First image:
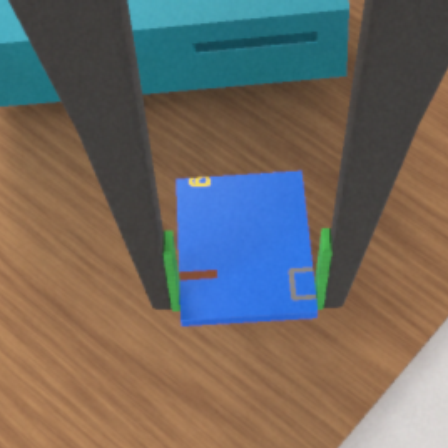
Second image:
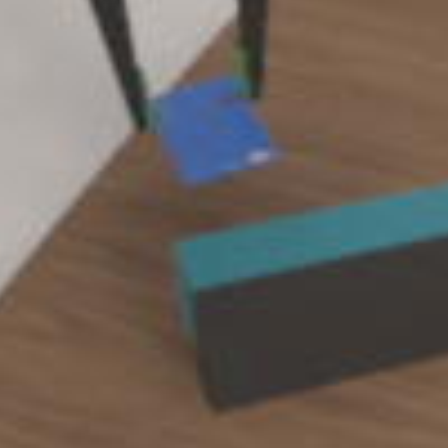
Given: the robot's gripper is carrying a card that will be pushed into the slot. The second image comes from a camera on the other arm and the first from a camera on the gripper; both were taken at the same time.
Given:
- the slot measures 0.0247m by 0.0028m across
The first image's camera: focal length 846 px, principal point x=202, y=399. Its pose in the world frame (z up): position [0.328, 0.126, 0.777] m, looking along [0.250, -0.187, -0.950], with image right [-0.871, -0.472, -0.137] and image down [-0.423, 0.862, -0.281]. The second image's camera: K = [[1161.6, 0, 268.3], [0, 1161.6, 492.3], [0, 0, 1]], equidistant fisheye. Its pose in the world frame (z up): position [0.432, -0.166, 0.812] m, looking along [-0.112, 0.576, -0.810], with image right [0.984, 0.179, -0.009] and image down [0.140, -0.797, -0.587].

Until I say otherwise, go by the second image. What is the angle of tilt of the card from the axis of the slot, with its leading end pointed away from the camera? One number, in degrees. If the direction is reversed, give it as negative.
+10
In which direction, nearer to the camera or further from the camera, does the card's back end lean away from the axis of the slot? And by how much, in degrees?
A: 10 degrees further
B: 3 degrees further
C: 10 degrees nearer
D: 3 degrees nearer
C
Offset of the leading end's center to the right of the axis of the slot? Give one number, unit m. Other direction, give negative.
+0.0032
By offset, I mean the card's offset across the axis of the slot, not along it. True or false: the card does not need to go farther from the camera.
True
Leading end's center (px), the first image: x=238, y=178
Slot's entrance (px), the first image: x=255, y=43
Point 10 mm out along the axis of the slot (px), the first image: x=255, y=85
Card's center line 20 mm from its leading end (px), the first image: x=245, y=263
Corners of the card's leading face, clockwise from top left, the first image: x=176, y=178, x=301, y=170, x=301, y=177, x=177, y=185
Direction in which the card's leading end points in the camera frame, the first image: [-0.04, -0.90, 0.44]
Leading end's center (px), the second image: x=231, y=171
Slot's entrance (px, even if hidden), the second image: x=253, y=247
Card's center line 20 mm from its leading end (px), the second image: x=204, y=118
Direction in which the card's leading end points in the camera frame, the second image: [0.37, 0.84, -0.41]
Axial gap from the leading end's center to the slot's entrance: 0.0299 m
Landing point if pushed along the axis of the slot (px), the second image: x=269, y=247
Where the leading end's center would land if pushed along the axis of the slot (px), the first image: x=236, y=48
